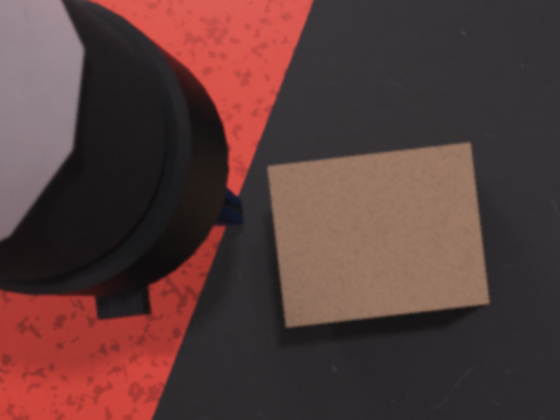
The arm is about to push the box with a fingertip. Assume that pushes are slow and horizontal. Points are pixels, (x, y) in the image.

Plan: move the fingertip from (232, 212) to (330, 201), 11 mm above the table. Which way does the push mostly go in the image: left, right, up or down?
right

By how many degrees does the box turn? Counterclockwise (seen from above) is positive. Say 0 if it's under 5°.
-10
